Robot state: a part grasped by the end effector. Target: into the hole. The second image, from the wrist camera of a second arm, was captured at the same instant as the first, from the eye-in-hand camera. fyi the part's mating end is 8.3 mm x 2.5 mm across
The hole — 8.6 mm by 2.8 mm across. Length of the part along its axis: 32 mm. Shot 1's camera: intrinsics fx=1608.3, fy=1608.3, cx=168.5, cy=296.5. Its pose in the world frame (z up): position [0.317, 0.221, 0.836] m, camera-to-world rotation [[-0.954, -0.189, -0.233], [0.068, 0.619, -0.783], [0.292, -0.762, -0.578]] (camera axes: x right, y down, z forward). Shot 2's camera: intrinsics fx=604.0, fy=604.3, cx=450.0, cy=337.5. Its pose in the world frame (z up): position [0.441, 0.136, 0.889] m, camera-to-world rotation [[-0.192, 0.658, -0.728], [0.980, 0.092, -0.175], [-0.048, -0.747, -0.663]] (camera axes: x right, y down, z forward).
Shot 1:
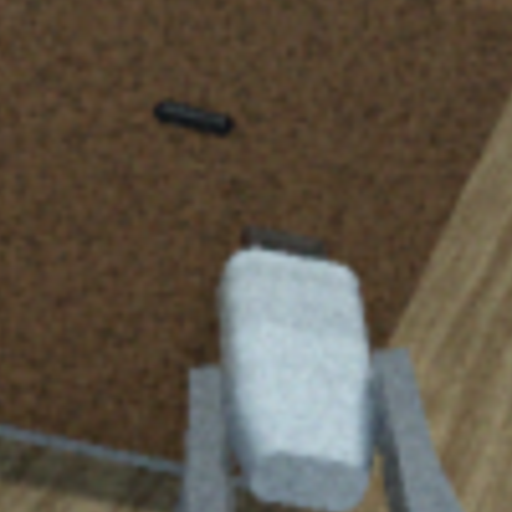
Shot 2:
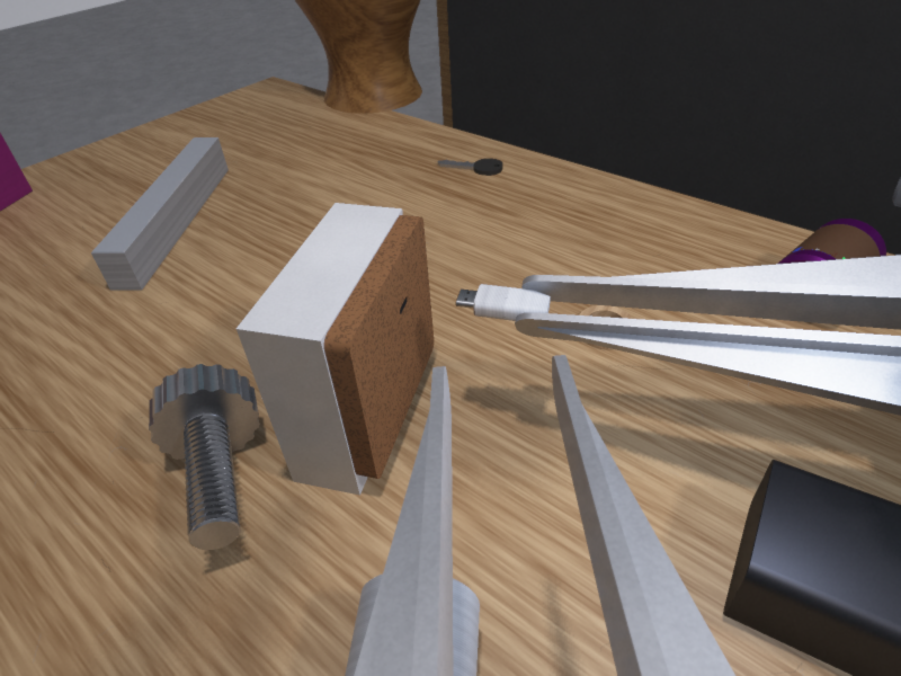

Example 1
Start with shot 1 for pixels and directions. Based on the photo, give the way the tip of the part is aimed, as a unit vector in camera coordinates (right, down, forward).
[-0.01, -0.61, 0.79]
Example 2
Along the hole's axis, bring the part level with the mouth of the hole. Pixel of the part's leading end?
(270, 139)
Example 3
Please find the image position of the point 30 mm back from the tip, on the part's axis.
(306, 460)
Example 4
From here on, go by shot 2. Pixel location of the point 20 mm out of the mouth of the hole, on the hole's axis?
(457, 312)
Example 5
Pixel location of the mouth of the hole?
(403, 305)
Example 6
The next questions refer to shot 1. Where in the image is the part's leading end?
(282, 241)
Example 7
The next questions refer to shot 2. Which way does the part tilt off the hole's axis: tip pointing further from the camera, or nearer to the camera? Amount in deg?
0°
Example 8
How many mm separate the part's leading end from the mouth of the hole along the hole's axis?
18 mm
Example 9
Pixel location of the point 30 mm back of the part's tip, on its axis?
(541, 307)
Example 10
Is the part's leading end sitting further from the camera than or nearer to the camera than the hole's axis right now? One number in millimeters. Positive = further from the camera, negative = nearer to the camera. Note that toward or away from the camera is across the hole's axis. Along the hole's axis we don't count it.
6
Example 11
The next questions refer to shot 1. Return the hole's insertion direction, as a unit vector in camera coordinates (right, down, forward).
[-0.01, -0.61, 0.80]
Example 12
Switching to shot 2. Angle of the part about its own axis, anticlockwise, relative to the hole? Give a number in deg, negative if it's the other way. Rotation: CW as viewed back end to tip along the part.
4
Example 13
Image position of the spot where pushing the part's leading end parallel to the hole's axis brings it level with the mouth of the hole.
(410, 291)
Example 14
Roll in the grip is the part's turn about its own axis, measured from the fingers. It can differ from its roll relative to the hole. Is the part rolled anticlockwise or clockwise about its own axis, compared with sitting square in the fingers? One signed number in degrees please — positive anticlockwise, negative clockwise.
-20
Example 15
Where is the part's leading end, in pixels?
(458, 297)
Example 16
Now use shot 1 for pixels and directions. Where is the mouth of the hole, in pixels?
(193, 118)
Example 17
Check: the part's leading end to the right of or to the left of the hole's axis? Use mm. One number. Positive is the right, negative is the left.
8
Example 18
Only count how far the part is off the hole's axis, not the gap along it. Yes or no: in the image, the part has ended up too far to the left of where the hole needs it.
No
